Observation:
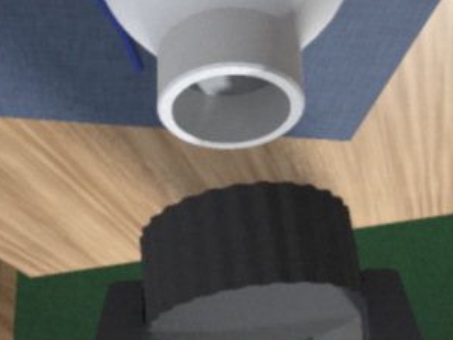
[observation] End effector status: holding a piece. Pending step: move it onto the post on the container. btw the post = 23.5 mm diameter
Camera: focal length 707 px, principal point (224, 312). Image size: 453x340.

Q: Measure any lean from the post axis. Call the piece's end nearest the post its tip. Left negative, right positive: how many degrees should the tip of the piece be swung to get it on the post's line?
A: 5°

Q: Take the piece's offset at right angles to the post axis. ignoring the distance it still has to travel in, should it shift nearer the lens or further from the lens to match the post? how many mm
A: further from the lens, 3.7 mm

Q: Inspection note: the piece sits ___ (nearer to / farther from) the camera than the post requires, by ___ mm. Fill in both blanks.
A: Nearer to, 3.7 mm

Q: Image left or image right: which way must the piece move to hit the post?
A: Image left

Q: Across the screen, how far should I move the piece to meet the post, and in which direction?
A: 1.3 mm to the left

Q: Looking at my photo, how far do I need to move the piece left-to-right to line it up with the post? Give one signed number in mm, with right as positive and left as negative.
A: -1.3 mm
